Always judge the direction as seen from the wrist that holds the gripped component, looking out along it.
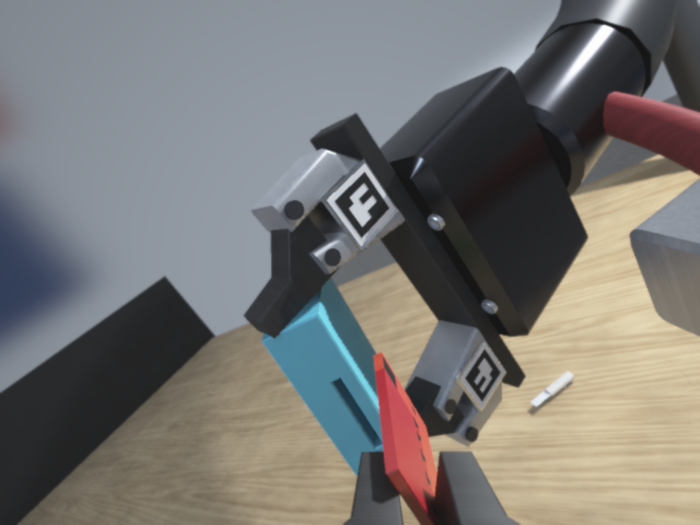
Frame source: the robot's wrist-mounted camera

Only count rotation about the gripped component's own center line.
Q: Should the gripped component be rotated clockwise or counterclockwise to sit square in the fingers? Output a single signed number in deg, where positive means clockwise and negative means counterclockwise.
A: 28
